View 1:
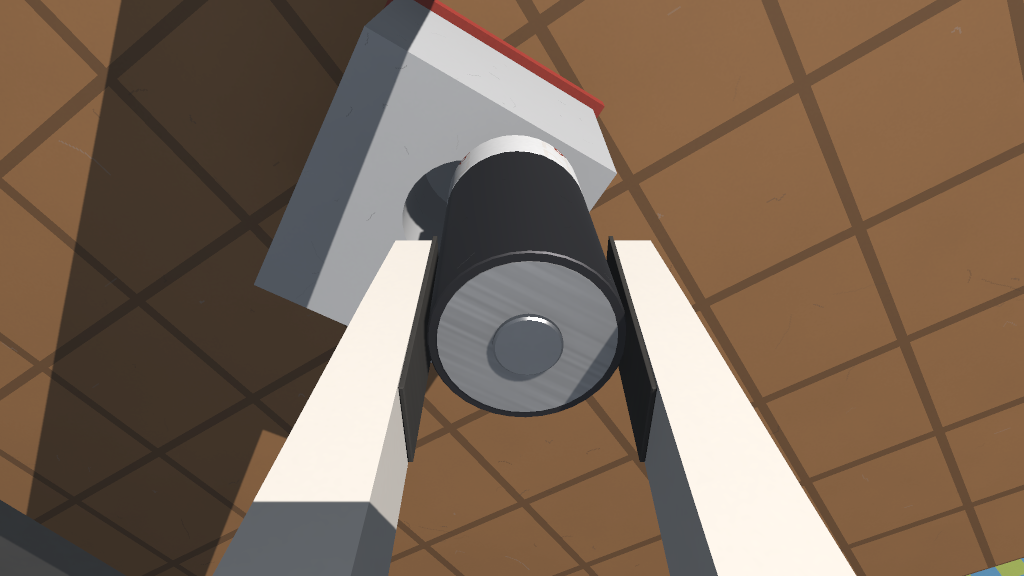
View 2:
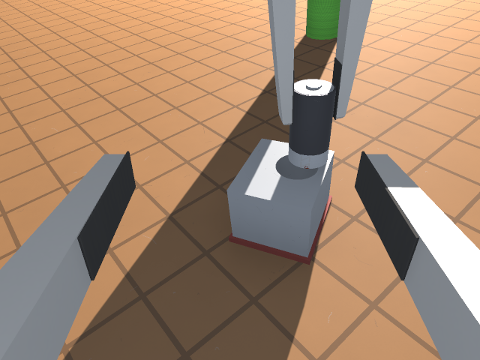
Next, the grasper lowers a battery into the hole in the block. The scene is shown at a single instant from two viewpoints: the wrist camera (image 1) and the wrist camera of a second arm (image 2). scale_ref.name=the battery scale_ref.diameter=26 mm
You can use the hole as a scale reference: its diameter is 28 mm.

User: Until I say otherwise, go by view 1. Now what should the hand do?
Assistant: Swing the battery's tail end 3 degrees further from the camera, pivoting on its leading end. Shift the battery 8.5 mm to the left and 6.7 mm further from the camera. Then push it straight in.
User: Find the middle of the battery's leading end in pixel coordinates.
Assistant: (514,199)
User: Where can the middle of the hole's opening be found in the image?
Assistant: (470,224)
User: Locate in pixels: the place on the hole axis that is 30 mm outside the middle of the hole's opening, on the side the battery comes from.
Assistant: (460,306)
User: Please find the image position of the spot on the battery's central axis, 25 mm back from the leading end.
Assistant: (519,255)
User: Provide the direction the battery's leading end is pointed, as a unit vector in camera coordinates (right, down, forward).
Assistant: [-0.03, -0.49, 0.87]
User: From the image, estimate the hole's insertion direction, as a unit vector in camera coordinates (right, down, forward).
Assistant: [0.00, -0.54, 0.84]
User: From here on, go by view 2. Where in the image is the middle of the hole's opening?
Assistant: (296,166)
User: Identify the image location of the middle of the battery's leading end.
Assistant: (307,158)
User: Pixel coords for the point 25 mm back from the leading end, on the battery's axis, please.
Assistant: (310,124)
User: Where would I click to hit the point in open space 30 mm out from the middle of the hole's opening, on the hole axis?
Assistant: (298,126)
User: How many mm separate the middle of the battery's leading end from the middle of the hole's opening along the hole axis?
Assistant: 0.8 mm
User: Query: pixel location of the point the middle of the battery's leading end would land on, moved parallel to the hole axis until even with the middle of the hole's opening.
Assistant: (307,159)
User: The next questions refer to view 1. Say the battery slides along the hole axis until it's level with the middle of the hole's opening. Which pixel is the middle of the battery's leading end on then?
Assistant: (514,197)
